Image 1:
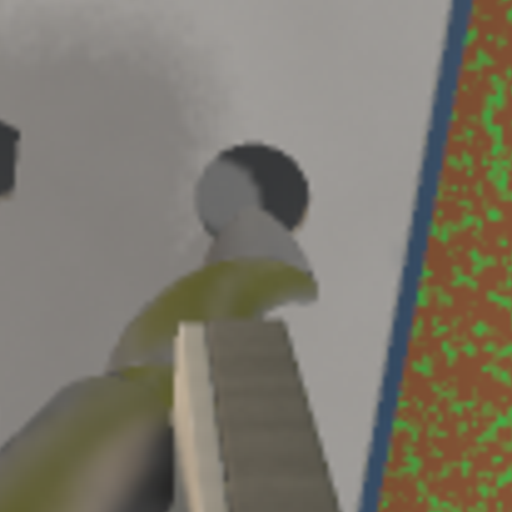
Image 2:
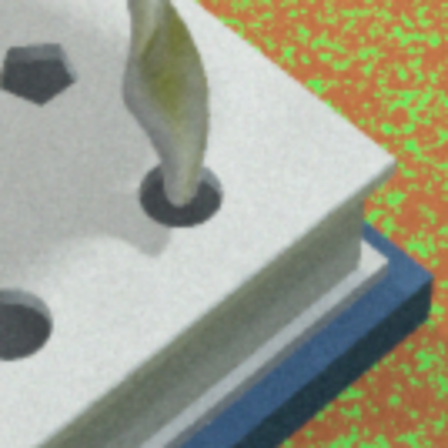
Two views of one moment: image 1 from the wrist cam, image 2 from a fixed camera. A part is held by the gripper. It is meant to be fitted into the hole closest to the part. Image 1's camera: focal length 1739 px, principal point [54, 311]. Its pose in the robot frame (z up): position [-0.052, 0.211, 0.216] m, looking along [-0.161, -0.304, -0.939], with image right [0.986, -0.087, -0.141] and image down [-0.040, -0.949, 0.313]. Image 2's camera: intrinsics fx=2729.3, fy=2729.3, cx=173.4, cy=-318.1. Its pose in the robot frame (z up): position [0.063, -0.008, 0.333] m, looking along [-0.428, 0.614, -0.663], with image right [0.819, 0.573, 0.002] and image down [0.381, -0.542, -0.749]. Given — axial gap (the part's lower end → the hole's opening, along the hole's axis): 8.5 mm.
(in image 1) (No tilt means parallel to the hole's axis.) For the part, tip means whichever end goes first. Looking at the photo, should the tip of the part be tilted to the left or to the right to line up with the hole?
To the left.
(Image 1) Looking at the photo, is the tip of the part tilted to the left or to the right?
To the right.
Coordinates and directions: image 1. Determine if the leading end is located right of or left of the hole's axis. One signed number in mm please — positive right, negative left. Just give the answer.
3
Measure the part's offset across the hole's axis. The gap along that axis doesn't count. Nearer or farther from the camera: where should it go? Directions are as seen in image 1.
nearer
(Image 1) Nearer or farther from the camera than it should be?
farther
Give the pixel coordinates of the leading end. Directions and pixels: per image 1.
[276, 256]
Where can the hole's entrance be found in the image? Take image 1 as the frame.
[252, 199]
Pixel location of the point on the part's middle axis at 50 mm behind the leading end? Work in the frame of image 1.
[102, 462]
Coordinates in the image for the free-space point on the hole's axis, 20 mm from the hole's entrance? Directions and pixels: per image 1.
[244, 261]
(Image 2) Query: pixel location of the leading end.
[182, 175]
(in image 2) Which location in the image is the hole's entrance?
[181, 193]
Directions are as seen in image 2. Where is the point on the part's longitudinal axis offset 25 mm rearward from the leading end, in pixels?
[151, 22]
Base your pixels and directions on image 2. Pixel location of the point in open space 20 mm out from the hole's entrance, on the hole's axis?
[181, 90]
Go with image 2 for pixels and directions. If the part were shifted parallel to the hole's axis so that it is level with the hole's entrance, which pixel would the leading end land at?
[181, 218]
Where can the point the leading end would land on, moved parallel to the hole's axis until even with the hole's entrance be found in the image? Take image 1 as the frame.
[278, 230]
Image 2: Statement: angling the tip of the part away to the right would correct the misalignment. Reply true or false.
false
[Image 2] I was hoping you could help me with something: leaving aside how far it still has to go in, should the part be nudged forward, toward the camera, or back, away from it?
back
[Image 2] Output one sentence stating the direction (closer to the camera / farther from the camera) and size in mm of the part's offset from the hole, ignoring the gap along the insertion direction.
The part is 4 mm closer to the camera.
